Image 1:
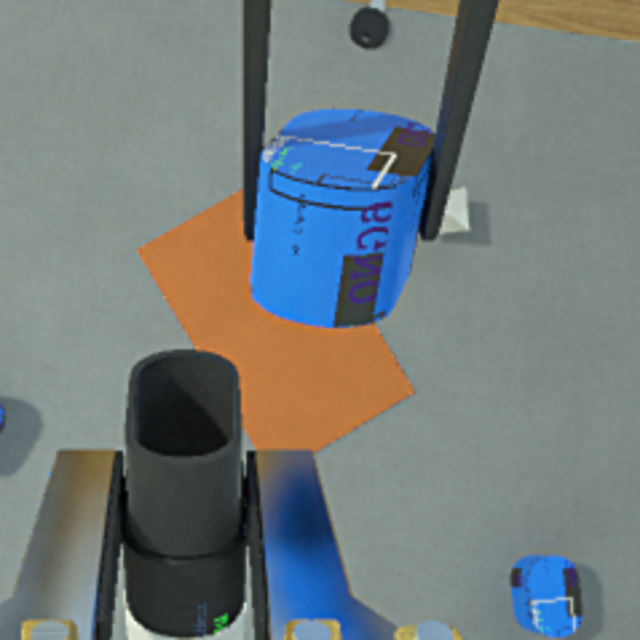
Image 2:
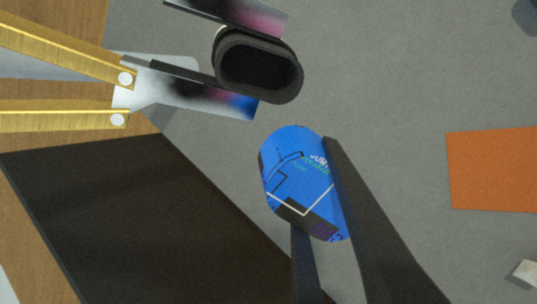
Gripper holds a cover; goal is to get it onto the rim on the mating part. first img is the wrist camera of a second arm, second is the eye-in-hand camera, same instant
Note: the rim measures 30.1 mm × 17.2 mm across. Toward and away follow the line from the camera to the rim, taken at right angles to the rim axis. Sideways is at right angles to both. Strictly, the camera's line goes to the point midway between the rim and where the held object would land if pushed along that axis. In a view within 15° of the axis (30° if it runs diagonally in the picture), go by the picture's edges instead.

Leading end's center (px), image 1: (333, 277)
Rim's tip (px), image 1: (184, 402)
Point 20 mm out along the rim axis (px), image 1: (182, 283)
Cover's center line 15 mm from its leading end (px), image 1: (345, 187)
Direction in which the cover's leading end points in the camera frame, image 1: [-0.04, 0.78, 0.62]
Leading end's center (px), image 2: (305, 165)
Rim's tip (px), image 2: (259, 73)
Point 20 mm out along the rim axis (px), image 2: (266, 89)
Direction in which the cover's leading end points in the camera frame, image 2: [-0.14, -0.46, 0.88]
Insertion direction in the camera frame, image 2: [-0.11, -0.41, 0.91]
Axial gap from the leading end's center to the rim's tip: 8.1 mm
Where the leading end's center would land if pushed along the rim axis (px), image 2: (301, 156)
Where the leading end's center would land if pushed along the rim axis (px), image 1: (328, 320)
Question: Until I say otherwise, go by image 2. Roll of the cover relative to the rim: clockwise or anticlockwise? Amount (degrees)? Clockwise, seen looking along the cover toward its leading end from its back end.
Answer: 20° clockwise
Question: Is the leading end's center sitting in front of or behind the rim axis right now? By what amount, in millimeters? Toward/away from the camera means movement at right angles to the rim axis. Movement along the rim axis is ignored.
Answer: 34.1 mm behind
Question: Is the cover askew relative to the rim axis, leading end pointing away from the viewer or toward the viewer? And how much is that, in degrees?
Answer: 4° toward
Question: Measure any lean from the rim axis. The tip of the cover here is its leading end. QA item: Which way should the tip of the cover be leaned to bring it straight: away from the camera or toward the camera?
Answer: The tip should be leaned 4° away from the camera.
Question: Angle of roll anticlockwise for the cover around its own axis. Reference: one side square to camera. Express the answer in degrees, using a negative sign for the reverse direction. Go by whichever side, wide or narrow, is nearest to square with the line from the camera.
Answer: 26
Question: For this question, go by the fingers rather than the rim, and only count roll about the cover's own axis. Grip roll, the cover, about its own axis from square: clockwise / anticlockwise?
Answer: Clockwise
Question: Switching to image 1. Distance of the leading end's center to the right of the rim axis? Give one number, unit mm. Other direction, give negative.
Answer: 22.4
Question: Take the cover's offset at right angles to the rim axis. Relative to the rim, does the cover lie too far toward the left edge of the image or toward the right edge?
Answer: It lies too far toward the right edge.
